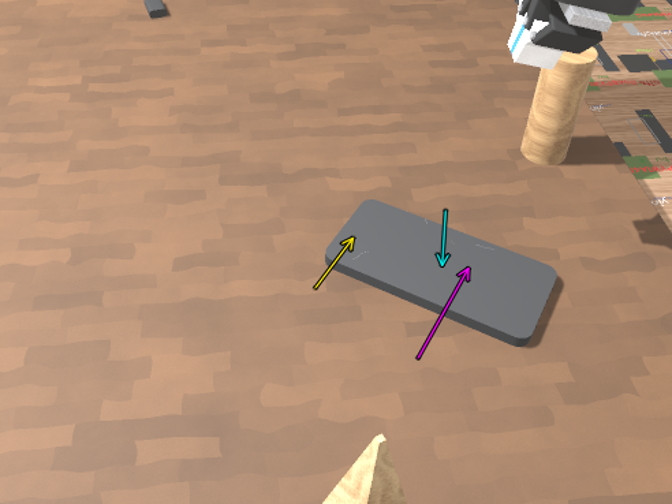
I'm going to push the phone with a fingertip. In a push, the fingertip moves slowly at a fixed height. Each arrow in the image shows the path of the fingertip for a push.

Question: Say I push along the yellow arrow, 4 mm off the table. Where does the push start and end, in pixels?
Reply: From (315, 287) to (352, 238)

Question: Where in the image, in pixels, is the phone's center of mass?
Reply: (438, 266)

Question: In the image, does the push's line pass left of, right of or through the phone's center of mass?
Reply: Left of it

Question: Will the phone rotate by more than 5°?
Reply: Yes.
